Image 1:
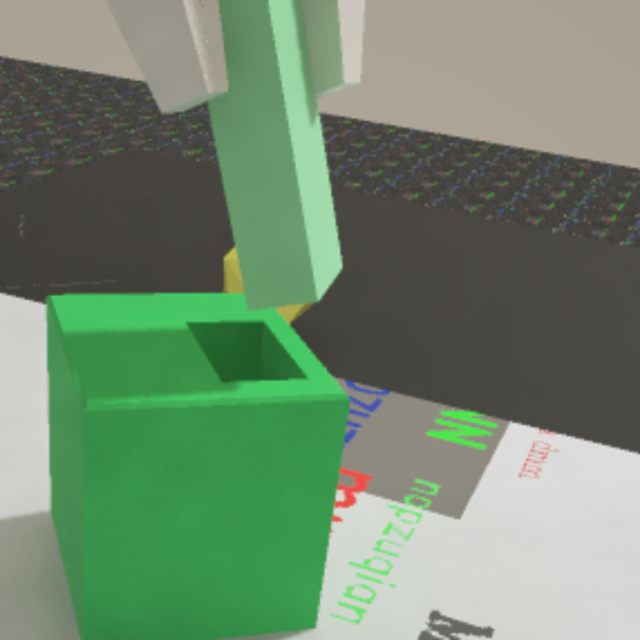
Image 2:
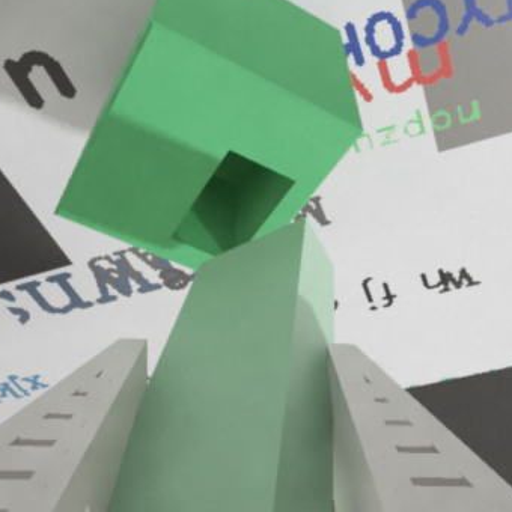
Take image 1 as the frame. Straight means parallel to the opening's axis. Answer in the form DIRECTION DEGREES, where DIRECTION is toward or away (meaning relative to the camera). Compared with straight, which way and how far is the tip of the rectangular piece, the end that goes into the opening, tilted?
toward 6.1

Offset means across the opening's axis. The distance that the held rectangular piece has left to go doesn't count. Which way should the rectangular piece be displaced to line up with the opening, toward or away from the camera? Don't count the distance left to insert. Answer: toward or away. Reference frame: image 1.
toward

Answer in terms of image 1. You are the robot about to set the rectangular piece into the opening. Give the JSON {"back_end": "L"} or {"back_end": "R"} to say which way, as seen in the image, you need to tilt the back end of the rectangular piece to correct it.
{"back_end": "R"}

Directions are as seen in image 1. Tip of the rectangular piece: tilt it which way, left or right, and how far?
16.2° to the left

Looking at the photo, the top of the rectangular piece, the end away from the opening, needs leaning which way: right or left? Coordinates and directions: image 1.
right

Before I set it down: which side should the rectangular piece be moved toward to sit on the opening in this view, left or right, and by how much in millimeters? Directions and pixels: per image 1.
Left, 9 millimeters

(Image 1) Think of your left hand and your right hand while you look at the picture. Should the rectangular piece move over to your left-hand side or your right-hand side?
It should move over to the left-hand side.

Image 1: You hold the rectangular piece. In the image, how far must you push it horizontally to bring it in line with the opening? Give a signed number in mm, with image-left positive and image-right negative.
+9 mm
